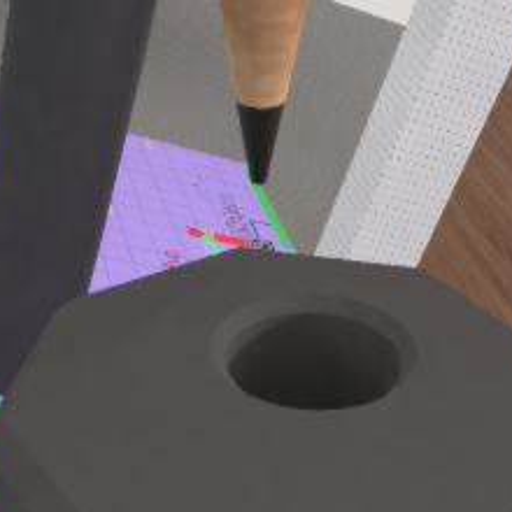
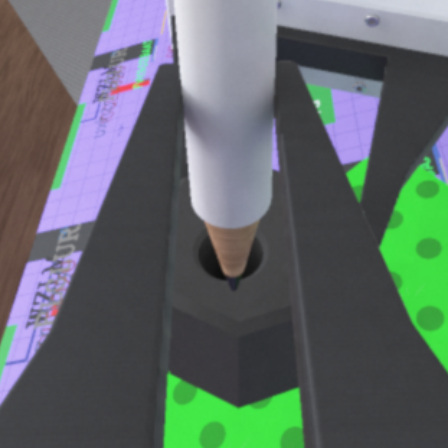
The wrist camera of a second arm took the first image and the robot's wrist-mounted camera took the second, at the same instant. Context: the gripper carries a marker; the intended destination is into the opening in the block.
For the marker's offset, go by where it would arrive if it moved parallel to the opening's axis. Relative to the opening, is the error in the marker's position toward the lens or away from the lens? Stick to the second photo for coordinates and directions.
Toward the lens
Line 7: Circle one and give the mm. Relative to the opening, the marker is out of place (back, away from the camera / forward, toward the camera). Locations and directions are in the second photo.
Forward, toward the camera, 15.3 mm
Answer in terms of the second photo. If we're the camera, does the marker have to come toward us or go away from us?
away from us
